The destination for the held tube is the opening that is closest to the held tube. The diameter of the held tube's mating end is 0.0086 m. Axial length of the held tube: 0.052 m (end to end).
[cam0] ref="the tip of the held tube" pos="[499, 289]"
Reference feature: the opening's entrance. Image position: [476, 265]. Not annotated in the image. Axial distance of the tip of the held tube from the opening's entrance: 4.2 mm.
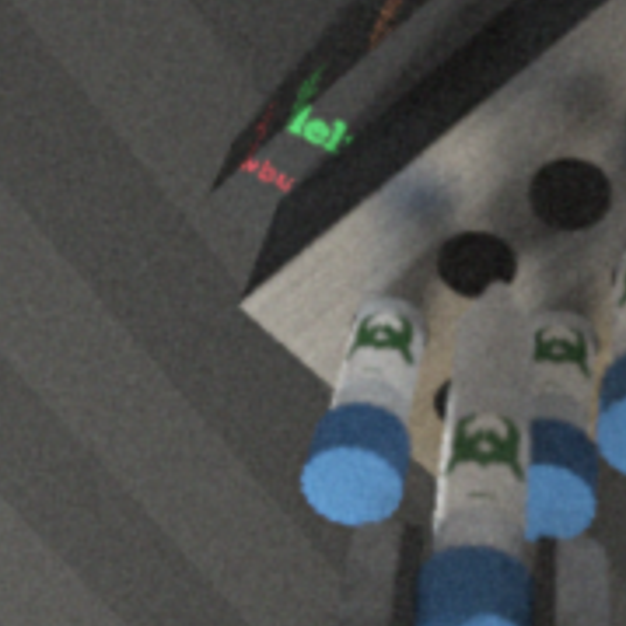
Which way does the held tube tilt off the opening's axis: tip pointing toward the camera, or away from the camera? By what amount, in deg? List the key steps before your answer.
Tip at [499, 289]
30 mm back along its center line: [484, 476]
If it were straight, that would be at [472, 456]
The difference has a component of 19.1 px away from the camera
At about 7.8 px/mm, that's 19.1 / 7.8 = 2.4 mm
Its rear end leans asin(2.4 / 30) = 5° that way, so its tip points toward the camera
So: toward, 5°
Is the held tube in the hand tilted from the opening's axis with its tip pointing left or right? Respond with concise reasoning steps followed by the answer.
Tip at [499, 289]
30 mm back along its center line: [484, 476]
If it were straight, that would be at [472, 456]
The difference has a component of 15.0 px right
At about 10.16 px/mm, that's 15.0 / 10.16 = 1.5 mm
Its rear end leans asin(1.5 / 30) = 3° that way, so its tip points left
So: left
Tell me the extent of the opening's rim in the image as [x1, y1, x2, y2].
[436, 230, 517, 299]
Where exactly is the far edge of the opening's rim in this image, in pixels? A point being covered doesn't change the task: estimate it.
[471, 299]
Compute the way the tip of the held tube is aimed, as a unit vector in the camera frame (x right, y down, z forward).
[0.11, -0.67, 0.74]
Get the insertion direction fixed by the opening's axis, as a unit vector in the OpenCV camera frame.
[0.15, -0.60, 0.79]
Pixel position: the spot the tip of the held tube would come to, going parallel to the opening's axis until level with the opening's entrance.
[502, 269]
